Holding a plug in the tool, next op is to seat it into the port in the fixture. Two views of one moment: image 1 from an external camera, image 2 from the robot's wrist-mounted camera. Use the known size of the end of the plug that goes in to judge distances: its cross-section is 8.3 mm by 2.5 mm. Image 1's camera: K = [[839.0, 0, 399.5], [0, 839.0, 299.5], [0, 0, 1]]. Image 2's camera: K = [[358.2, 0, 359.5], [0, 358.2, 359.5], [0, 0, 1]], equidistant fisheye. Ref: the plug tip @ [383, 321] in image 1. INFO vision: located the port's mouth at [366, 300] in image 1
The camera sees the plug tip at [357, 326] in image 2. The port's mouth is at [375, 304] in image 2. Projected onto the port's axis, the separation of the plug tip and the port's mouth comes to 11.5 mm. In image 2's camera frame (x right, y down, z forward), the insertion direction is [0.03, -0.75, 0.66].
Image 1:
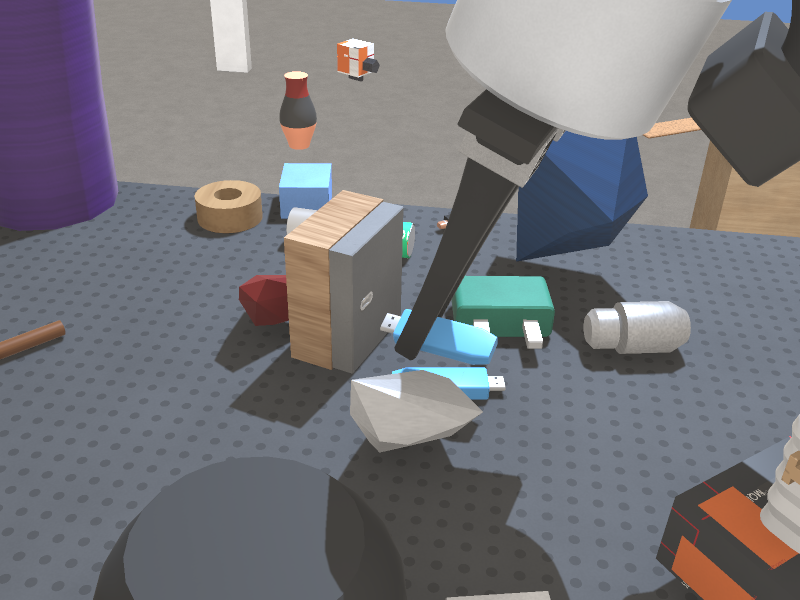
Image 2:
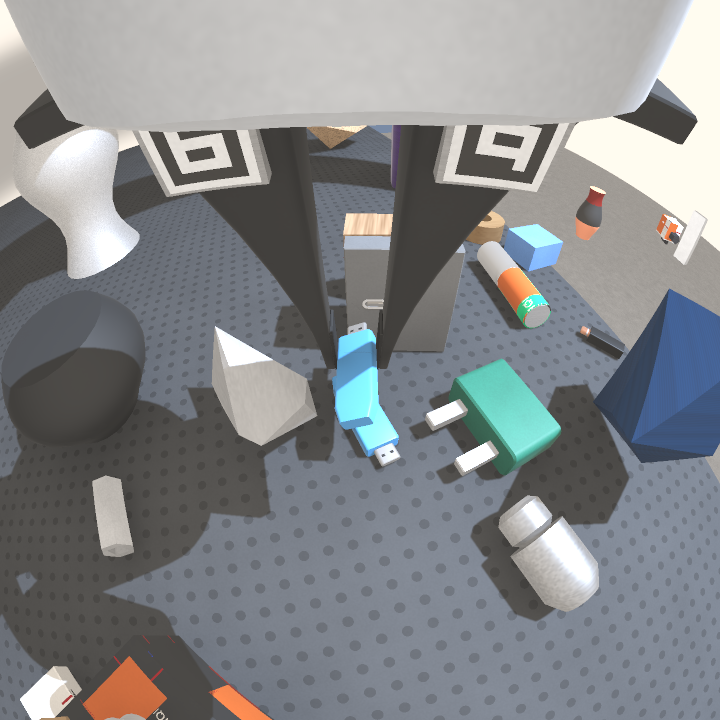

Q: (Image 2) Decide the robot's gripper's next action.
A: Roll the plug 21° clockwise, as seen from its rear end. Move the plug 7 mm right and 2 mm toward the camera. Then guide it straight in.

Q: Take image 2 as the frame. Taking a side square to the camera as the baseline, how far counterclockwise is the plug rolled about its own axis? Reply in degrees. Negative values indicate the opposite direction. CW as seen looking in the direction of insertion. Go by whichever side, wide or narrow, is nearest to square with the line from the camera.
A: 23

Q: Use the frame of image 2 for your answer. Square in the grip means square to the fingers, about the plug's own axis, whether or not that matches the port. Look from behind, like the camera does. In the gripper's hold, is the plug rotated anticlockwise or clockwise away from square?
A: It's rotated anticlockwise by 22 degrees.

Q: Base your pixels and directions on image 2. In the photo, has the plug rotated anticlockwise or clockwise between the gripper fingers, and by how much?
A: It has rotated 22° anticlockwise between the fingers.
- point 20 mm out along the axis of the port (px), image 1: [410, 313]
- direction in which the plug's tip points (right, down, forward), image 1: [-0.92, -0.23, 0.32]
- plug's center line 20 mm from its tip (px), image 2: [356, 363]
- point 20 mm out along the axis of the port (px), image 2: [375, 337]
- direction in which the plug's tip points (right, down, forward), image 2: [0.00, -0.75, 0.66]
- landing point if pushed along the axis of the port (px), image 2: [358, 308]
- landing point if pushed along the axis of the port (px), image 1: [358, 314]
